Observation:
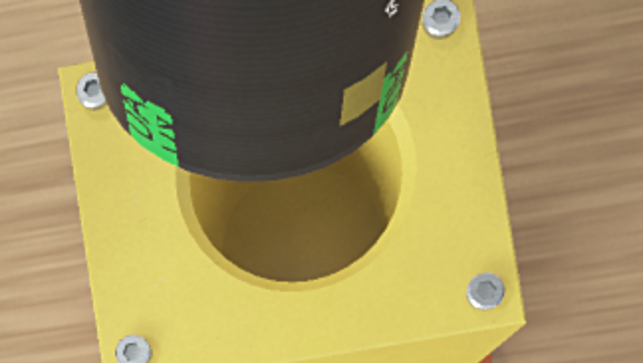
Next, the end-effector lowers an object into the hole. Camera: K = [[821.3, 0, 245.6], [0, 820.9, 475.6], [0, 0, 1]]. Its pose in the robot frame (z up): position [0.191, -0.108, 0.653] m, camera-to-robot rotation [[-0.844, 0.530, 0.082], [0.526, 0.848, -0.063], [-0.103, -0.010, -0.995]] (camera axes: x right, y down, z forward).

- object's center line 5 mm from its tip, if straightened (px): [247, 27]
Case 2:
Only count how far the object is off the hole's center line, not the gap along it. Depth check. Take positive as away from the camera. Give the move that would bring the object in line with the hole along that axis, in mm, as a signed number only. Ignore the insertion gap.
+3
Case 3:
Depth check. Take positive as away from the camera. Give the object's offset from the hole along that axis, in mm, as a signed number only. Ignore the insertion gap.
-3
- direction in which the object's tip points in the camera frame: [0.02, 0.31, 0.95]
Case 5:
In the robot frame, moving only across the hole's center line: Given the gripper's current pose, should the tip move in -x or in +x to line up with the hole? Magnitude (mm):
4 mm -x
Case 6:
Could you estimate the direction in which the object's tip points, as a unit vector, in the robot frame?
[0.23, 0.21, -0.95]
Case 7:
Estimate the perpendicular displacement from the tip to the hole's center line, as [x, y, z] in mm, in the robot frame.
[-3.7, -1.2, 0.0]
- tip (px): [252, 53]
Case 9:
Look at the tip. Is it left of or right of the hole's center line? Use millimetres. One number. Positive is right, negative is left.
-3
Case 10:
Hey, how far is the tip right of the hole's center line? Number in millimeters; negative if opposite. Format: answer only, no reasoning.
-3
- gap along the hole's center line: 41 mm
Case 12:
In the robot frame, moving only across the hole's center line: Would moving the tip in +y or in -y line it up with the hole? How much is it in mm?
1 mm -y
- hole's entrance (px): [294, 171]
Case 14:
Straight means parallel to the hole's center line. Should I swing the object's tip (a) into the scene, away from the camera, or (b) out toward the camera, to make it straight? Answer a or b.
a
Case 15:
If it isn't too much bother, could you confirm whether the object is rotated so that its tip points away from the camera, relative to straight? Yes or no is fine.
No
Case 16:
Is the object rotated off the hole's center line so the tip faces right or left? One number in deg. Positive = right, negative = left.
-7
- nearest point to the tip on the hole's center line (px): [276, 24]
